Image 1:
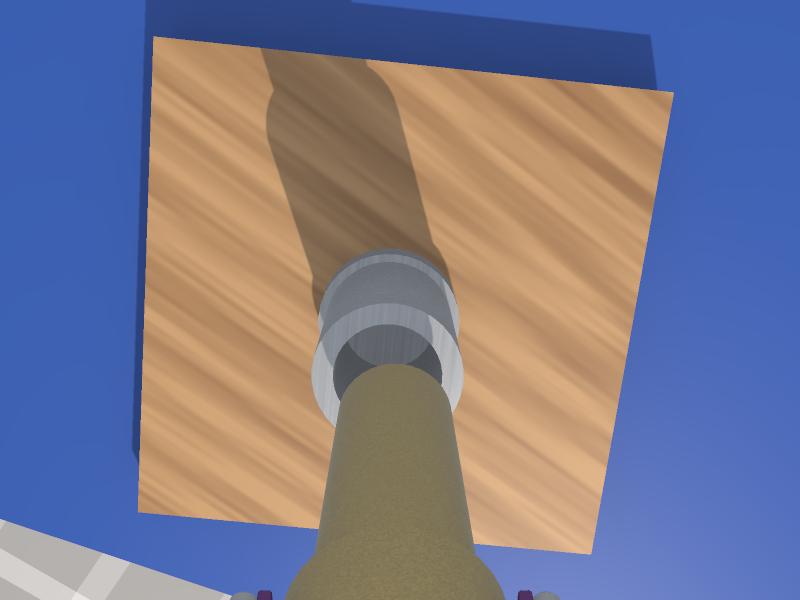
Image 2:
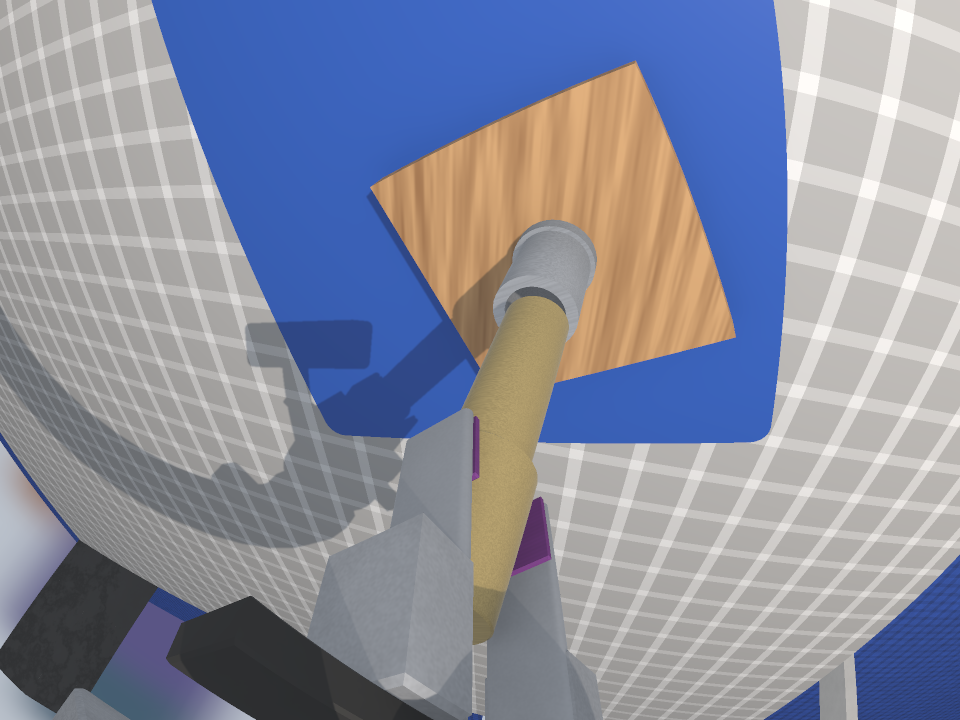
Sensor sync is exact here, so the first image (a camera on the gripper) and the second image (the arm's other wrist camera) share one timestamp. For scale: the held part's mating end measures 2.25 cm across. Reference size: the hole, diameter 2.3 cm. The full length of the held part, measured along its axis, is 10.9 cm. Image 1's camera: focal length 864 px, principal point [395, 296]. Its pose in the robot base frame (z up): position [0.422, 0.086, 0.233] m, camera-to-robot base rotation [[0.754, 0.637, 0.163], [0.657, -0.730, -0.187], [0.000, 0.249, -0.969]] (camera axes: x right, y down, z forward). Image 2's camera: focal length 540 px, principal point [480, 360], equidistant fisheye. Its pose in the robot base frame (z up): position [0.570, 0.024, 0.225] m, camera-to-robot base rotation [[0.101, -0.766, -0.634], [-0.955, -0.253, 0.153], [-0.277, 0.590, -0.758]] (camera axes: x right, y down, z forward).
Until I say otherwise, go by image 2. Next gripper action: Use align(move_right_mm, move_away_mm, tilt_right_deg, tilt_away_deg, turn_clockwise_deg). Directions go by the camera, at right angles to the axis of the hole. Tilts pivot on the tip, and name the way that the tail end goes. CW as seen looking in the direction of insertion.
align(-1.7, 4.2, 0, 0, 0)
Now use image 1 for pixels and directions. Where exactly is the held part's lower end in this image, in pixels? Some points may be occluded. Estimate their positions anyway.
[395, 417]
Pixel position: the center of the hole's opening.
[387, 376]
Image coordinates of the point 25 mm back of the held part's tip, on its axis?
[395, 474]
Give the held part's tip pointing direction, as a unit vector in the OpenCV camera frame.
[0.00, -0.25, 0.97]
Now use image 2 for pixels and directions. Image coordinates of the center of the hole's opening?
[535, 314]
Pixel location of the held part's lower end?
[536, 324]
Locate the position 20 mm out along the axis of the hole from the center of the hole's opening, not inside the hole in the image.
[523, 345]
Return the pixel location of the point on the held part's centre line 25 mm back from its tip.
[520, 368]
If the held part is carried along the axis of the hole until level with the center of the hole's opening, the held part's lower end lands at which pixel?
[542, 306]
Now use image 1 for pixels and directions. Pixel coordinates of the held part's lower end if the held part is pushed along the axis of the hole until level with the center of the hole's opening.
[395, 395]
